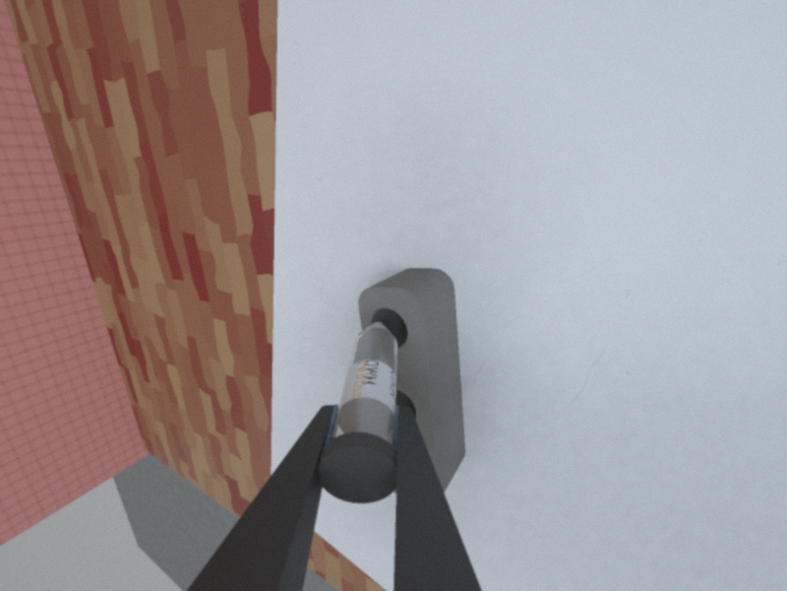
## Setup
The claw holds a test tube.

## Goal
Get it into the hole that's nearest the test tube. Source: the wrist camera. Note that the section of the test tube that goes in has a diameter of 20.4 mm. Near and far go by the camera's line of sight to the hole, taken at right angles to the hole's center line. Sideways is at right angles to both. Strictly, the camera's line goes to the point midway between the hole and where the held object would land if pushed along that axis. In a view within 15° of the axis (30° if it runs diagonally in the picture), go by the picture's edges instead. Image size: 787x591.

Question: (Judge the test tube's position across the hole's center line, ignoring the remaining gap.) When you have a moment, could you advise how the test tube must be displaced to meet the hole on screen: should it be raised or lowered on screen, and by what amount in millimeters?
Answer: Lowered, 4.2 mm
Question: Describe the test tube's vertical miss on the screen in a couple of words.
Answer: Too far up
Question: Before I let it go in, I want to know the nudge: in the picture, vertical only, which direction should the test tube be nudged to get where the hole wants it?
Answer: Down
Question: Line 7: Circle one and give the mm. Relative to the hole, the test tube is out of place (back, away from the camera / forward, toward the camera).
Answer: Forward, toward the camera, 3.3 mm
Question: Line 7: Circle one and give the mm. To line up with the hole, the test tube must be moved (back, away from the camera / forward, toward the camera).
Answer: Back, away from the camera, 3.3 mm
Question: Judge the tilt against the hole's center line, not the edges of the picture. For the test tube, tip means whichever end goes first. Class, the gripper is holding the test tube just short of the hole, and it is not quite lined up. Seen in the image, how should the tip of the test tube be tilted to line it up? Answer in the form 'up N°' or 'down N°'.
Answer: down 23.0°
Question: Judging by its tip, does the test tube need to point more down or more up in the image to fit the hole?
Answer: down
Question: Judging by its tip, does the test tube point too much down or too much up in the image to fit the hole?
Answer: up
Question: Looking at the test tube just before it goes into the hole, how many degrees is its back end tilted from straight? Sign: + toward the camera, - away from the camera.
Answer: +20.0°
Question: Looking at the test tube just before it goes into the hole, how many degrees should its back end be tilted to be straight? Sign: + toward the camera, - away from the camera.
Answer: -20.0°
